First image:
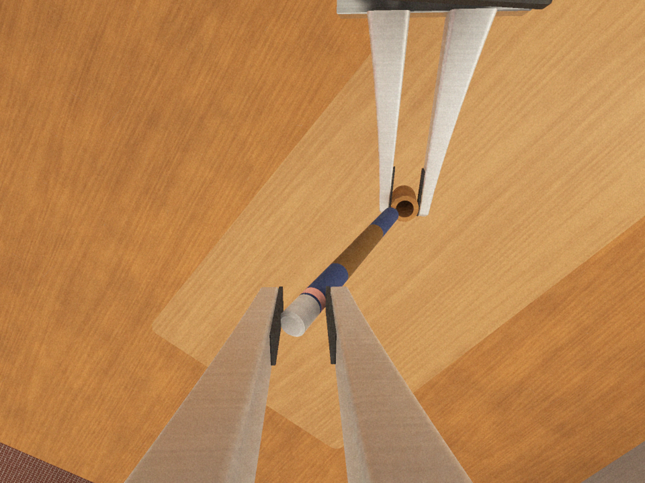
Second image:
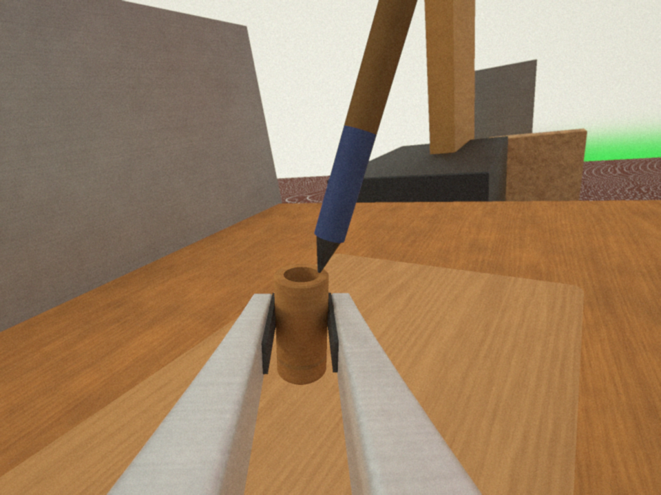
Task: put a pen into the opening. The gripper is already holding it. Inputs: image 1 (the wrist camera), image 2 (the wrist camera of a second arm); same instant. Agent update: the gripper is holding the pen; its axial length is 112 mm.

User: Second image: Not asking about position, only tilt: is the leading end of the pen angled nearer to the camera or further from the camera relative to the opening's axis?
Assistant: Nearer

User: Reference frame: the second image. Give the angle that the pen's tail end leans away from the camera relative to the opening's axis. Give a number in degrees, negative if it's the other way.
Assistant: 4

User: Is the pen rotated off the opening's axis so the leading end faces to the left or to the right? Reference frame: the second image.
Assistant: Left

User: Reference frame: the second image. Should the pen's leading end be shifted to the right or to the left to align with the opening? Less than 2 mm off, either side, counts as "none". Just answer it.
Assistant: Left

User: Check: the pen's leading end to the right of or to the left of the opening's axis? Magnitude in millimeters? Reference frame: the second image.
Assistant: Right, 4.7 mm
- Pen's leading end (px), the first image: (395, 209)
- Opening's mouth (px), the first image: (404, 209)
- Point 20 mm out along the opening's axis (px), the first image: (405, 219)
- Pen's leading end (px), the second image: (319, 272)
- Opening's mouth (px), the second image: (301, 274)
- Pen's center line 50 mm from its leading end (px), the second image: (375, 78)
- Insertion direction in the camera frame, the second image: [-0.03, 0.94, 0.35]
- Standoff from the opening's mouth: 0.3 mm
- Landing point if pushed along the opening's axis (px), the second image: (319, 273)
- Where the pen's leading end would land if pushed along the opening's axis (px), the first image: (395, 209)
